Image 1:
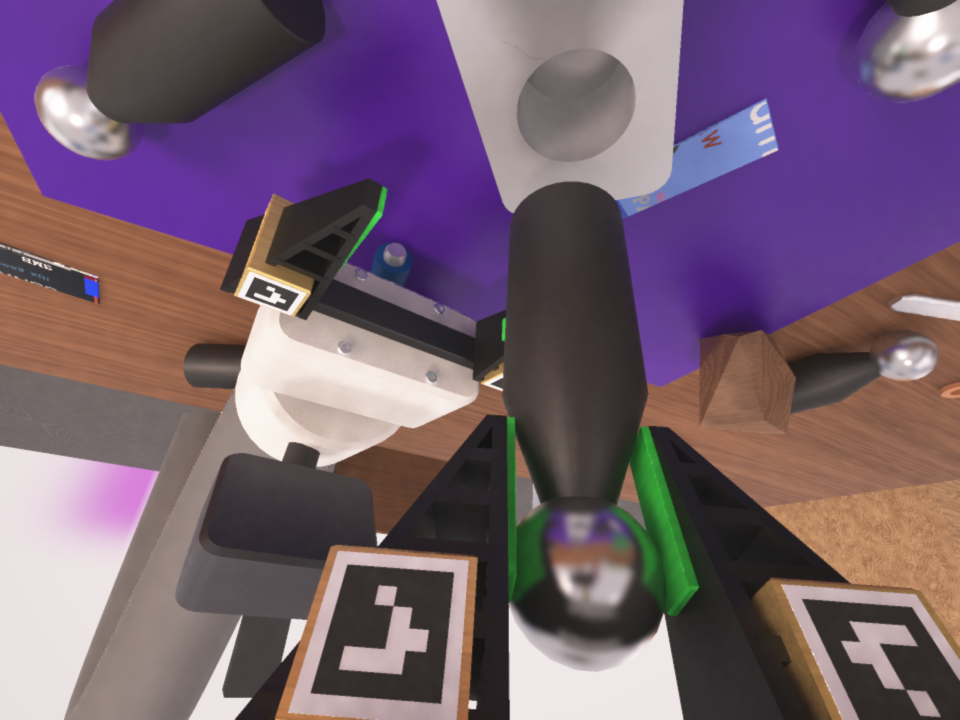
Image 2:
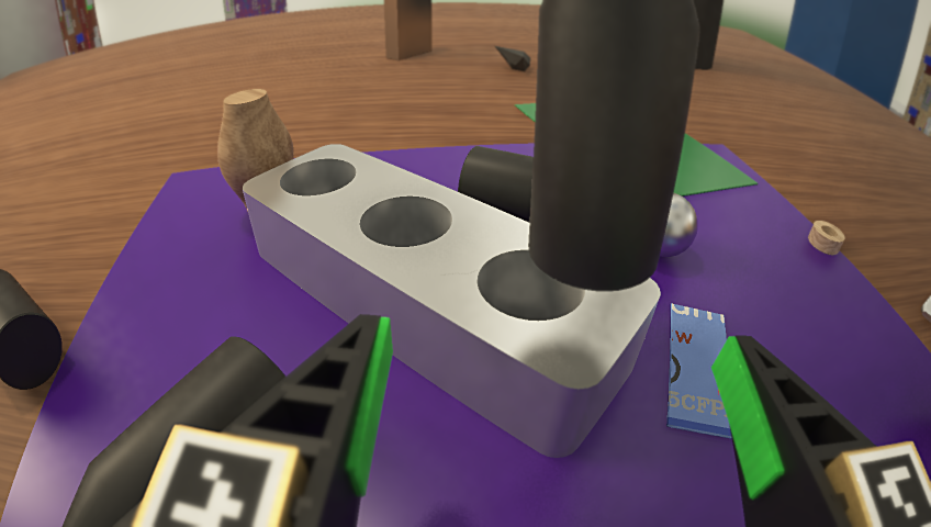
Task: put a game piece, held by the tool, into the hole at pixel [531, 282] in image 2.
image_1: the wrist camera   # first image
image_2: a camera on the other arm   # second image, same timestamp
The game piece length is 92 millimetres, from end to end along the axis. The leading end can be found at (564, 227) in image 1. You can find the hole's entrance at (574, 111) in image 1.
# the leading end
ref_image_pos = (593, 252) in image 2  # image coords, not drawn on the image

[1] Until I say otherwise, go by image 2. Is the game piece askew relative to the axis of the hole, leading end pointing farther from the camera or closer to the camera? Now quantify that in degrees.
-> Closer, 2 degrees
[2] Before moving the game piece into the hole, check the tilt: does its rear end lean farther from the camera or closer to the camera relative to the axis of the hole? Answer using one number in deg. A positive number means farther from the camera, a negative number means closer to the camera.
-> 2
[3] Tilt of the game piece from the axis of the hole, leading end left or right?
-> Right
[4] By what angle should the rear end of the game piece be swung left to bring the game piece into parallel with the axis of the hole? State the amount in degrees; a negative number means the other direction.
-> -3
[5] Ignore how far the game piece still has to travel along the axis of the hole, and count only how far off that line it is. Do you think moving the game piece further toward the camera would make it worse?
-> Yes
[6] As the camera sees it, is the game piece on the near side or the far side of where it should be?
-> the near side
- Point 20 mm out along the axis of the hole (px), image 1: (577, 167)
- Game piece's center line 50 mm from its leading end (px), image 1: (573, 406)
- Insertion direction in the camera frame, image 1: [0.07, -0.87, 0.48]
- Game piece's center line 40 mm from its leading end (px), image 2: (616, 61)
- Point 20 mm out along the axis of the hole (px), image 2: (540, 216)
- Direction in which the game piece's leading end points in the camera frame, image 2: [0.02, 0.82, 0.58]
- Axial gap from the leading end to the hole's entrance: 20.6 mm
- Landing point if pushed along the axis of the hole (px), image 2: (577, 322)
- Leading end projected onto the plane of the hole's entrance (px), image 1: (563, 172)
